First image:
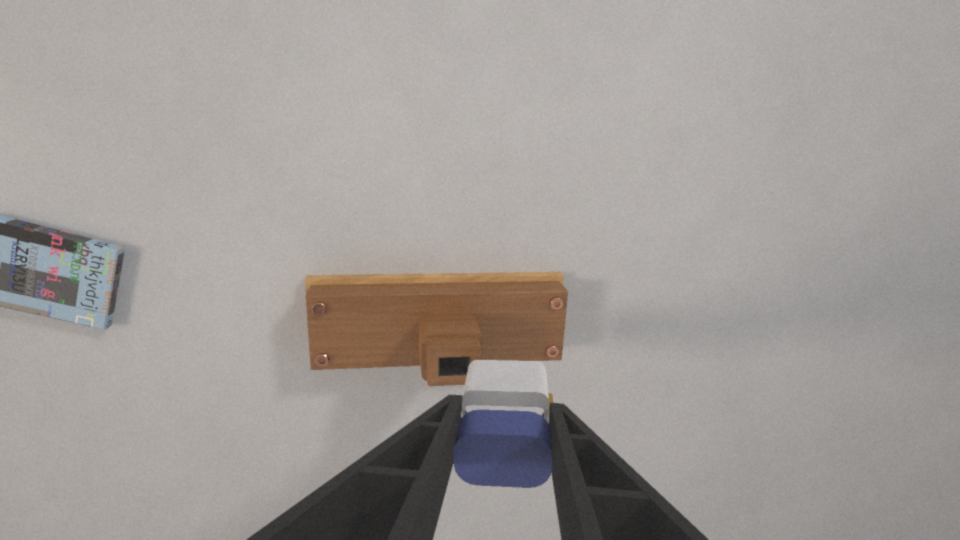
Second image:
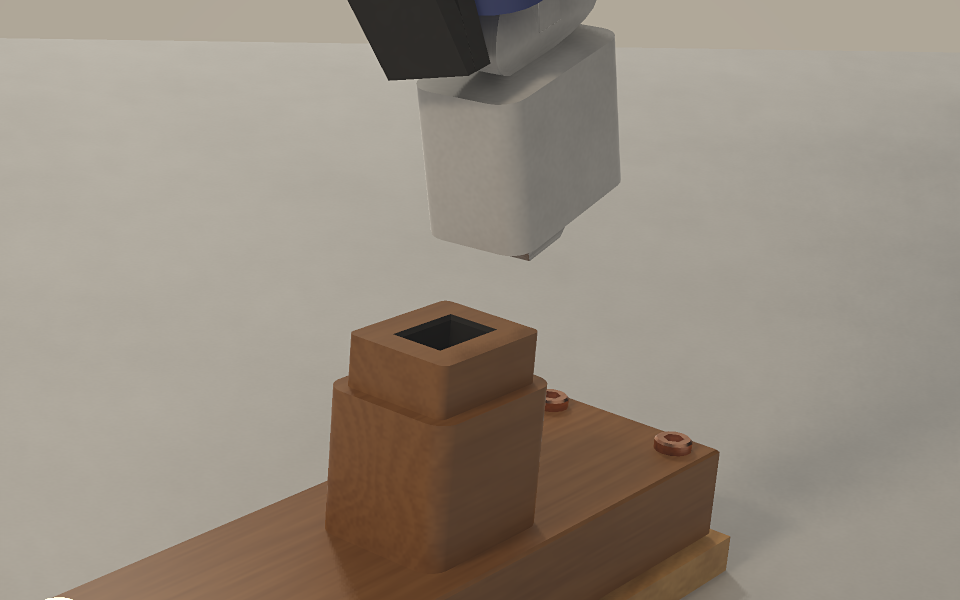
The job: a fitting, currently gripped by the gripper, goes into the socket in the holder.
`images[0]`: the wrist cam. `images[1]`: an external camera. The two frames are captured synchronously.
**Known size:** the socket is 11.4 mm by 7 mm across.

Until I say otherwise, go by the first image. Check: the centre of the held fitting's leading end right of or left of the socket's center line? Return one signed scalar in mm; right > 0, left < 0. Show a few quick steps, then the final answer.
Tip at (507, 372), socket at (454, 366)
Gap along the axis ≈ 8.2 mm
Pushed straight in, it lands at (503, 362)
Its miss has a component of 47.5 px right
Scale that way ≈ 2.52 px/mm
Offset = 47.5 / 2.52 = 18.8 mm
So: 18.8
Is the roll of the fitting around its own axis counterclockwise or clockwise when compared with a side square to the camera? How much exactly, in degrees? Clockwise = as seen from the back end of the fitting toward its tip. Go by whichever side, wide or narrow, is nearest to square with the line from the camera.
3° counterclockwise
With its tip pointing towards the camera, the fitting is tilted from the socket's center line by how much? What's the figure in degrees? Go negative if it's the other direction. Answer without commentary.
-5
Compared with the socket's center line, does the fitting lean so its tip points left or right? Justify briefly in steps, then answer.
Tip at (507, 372)
50 mm back along its center line: (502, 455)
If it were straight, that would be at (544, 456)
The difference has a component of 38.7 px left
At about 3.45 px/mm, that's 38.7 / 3.45 = 11.2 mm
Its back end leans asin(11.2 / 50) = 13° that way, so its tip points right
So: right
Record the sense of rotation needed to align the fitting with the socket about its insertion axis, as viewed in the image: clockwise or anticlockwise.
clockwise
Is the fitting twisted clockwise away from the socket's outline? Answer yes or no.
No
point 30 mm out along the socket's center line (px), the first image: (464, 408)
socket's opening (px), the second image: (445, 331)
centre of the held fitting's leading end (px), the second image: (530, 245)
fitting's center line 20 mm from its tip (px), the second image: (521, 117)
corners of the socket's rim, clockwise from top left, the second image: (398, 334), (451, 315), (491, 329), (439, 348)
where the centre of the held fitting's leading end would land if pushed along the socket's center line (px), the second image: (525, 299)
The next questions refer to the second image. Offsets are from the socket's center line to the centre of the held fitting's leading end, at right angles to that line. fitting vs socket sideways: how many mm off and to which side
10.8 mm, right
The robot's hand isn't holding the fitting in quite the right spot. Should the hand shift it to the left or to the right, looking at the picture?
It should shift it to the left.
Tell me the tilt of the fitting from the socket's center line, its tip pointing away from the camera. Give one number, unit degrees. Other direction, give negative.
11
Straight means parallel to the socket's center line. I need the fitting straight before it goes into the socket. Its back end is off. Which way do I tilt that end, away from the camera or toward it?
Away from the camera.
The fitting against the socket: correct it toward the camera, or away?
toward the camera
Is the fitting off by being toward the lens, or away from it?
Away from the lens, 16.4 mm.
